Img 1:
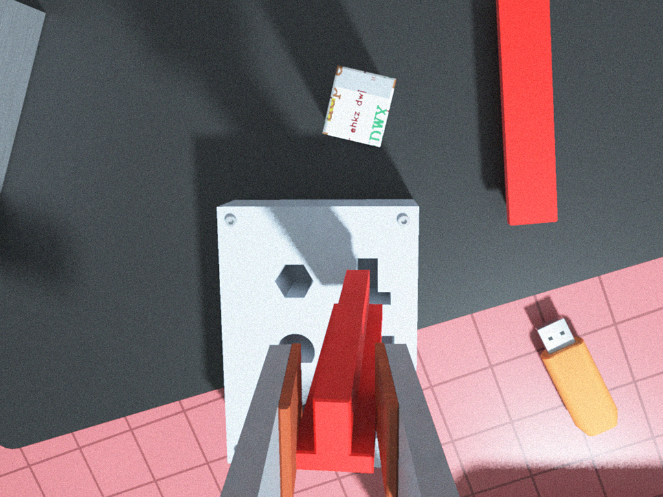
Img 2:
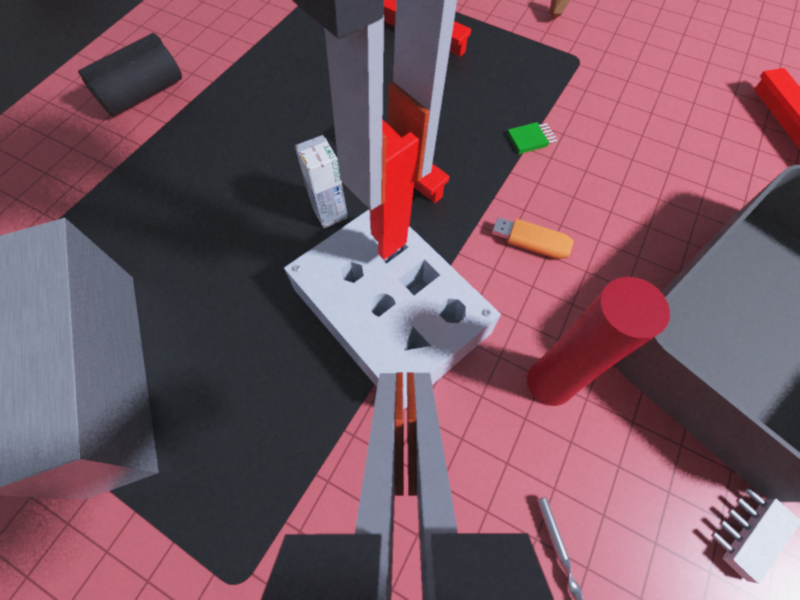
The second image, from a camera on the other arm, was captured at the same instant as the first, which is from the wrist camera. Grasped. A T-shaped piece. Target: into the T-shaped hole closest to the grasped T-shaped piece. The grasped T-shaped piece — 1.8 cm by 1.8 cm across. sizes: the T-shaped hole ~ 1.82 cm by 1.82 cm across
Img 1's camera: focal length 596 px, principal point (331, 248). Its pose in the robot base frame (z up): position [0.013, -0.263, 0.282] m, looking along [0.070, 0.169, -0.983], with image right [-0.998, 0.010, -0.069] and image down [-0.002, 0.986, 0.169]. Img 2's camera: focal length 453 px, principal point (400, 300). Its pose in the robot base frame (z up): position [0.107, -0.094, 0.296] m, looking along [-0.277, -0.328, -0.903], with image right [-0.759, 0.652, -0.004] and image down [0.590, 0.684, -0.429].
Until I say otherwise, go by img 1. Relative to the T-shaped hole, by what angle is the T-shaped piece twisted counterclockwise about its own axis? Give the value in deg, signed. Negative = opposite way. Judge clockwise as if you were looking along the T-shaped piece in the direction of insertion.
0

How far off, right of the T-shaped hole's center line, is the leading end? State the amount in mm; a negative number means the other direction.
-3.1

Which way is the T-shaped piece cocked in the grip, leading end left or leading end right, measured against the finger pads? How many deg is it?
Right, 6°

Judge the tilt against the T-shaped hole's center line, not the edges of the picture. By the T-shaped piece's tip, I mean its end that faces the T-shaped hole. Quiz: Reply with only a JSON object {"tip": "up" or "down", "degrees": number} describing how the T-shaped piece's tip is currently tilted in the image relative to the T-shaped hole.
{"tip": "up", "degrees": 6}

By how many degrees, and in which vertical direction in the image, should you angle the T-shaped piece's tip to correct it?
6° down

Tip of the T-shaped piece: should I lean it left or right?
Left.

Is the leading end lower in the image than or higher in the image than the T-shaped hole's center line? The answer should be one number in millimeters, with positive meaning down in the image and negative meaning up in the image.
1.8

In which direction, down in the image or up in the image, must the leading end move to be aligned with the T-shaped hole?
Up

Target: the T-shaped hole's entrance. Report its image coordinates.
(367, 281)

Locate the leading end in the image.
(358, 292)

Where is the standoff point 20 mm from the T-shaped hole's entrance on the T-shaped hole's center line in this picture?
(366, 294)

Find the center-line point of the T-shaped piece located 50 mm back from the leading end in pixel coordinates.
(347, 352)

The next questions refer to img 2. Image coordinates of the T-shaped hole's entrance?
(388, 245)

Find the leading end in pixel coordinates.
(385, 241)

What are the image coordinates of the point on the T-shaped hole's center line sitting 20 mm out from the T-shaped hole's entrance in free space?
(387, 227)

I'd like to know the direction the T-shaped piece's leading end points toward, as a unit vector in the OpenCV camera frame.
[-0.04, 0.33, 0.94]

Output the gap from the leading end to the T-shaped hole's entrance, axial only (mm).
10.6 mm

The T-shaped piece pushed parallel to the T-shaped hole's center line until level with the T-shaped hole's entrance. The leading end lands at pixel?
(386, 250)

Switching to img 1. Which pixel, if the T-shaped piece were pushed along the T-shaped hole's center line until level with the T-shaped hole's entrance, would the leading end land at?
(358, 286)

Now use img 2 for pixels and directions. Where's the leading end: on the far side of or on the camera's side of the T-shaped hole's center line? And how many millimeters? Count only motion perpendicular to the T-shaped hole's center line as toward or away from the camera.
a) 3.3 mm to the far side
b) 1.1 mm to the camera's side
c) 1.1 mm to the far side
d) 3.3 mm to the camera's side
d
